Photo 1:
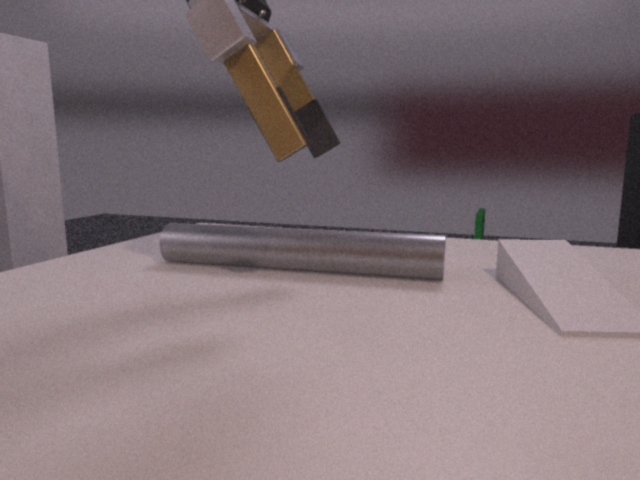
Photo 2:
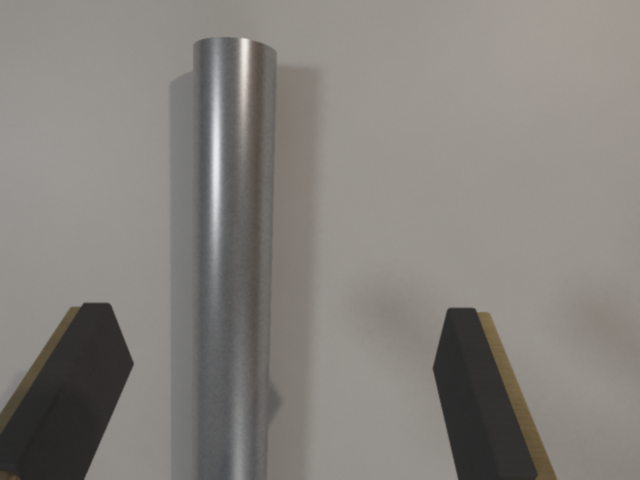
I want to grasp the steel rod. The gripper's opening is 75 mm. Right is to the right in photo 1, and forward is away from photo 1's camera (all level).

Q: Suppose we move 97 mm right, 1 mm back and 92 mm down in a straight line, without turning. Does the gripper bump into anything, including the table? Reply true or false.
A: true
